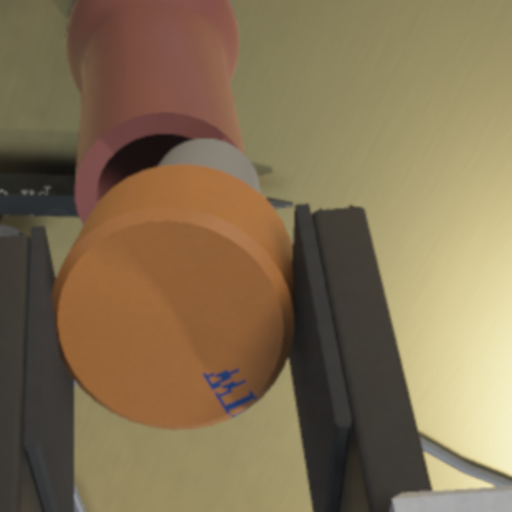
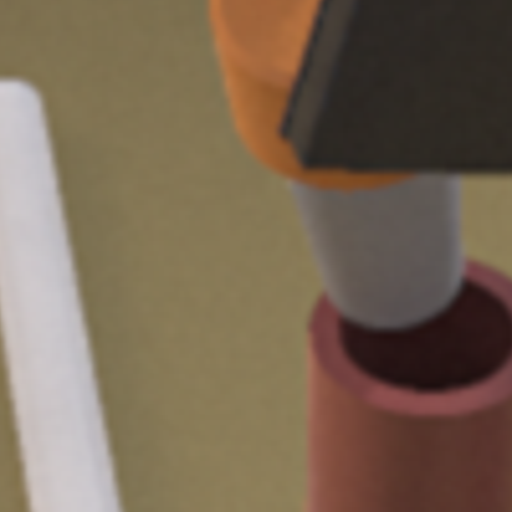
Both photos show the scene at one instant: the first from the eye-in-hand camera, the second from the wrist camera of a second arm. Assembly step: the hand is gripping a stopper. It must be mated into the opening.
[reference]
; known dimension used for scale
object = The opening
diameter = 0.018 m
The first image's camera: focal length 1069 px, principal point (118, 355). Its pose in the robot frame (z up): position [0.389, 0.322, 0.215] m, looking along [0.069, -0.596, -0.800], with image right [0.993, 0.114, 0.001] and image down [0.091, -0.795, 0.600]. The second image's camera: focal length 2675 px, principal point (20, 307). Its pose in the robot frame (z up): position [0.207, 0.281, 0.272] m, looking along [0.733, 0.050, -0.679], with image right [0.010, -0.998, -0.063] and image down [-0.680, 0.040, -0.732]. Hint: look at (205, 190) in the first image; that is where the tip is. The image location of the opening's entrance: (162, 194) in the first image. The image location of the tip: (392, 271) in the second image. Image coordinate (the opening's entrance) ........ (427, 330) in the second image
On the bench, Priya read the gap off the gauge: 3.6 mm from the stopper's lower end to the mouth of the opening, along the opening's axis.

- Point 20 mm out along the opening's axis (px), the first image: (168, 274)
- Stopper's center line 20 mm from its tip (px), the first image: (191, 244)
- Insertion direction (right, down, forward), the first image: [0.00, -0.60, 0.80]
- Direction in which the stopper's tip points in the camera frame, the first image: [0.16, -0.45, 0.88]
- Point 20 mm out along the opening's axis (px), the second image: (435, 178)
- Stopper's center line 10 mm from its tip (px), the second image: (381, 210)
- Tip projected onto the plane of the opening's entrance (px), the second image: (391, 297)
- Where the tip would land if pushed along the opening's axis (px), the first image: (204, 178)

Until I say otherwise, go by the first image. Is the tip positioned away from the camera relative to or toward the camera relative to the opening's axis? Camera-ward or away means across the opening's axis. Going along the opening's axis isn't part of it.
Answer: Toward

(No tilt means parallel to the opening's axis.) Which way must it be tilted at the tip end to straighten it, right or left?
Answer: left

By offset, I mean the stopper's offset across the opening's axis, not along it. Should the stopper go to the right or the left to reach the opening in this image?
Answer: The left

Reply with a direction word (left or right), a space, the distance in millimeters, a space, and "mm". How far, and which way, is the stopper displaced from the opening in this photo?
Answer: right 5.7 mm

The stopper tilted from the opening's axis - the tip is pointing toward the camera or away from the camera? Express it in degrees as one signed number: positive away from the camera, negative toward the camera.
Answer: +11

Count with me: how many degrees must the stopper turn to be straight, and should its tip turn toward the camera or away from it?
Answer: 11 degrees, toward the camera.

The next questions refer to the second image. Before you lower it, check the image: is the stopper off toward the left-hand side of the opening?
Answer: Yes

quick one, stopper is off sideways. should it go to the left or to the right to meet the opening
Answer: to the right
